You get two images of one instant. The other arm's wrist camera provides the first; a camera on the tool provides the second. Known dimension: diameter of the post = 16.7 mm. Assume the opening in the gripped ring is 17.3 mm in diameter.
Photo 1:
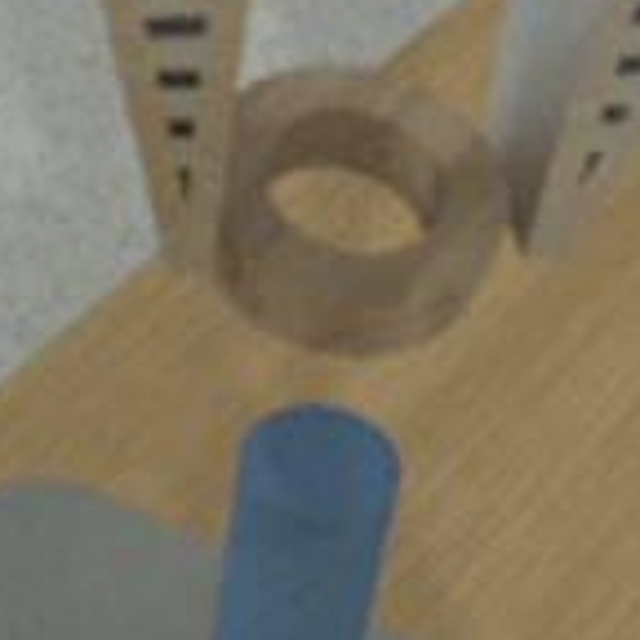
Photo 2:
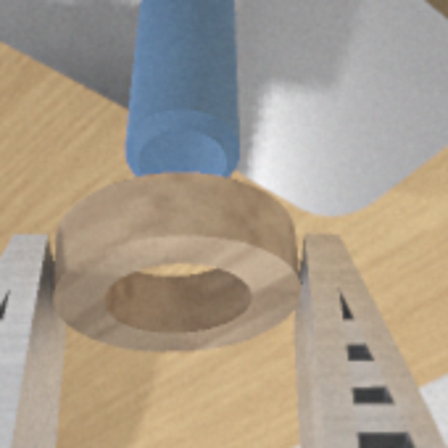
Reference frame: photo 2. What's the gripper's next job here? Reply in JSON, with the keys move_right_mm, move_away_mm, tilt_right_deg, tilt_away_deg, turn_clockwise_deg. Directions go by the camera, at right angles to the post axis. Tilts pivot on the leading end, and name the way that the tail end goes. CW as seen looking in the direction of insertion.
{"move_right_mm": 0.5, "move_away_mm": 7.0, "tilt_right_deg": -3, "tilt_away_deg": -11, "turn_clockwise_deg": 0}

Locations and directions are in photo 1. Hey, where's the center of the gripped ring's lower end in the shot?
[335, 236]

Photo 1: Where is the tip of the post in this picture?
[322, 447]

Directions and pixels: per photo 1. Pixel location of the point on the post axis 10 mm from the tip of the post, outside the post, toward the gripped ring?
[335, 374]

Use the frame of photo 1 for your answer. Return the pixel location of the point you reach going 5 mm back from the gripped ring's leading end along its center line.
[347, 202]

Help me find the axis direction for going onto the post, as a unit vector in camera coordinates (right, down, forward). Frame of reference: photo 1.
[-0.02, 0.68, 0.73]

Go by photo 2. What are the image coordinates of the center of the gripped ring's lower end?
[175, 240]

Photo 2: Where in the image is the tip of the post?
[182, 162]

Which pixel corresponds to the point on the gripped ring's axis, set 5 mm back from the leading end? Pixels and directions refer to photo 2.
[176, 277]

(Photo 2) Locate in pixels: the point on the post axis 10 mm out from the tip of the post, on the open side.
[180, 213]

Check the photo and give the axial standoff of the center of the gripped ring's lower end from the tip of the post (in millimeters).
21.4 mm

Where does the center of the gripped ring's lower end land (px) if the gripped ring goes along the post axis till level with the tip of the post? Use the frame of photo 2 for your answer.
[179, 125]

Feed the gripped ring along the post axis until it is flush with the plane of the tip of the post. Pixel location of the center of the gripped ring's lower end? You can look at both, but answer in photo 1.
[308, 398]

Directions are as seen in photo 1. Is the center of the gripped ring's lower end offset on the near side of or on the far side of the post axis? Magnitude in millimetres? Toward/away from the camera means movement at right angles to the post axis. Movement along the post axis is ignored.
far side, 6.6 mm
